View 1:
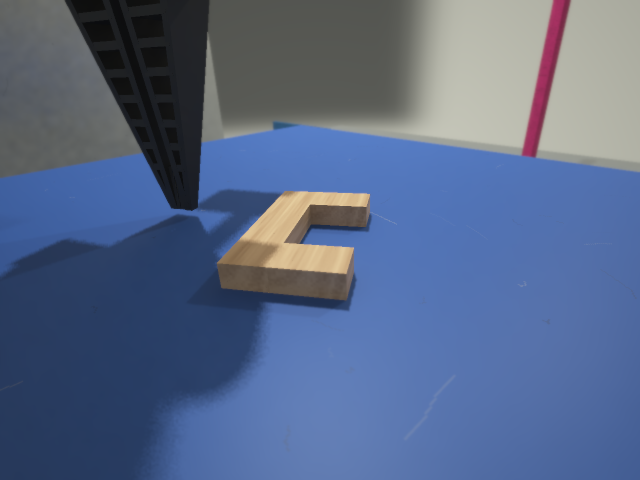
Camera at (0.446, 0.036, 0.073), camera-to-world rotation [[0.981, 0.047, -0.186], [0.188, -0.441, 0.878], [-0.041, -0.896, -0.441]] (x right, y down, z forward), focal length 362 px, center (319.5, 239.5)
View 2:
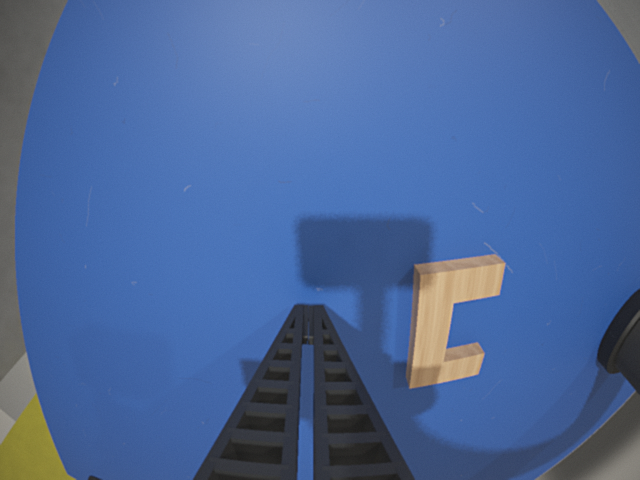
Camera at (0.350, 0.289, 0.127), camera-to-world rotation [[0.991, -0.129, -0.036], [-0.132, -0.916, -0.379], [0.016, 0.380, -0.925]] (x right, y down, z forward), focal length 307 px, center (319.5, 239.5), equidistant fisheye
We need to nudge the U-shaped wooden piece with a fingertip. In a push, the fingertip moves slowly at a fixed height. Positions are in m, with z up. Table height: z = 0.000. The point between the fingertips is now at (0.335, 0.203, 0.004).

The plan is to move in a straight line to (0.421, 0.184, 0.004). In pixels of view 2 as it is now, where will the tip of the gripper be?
(469, 313)

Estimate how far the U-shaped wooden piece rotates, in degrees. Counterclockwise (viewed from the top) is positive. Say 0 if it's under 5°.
-37

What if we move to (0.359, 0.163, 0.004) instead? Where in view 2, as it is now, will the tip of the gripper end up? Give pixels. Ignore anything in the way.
(362, 360)

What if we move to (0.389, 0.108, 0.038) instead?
(420, 447)
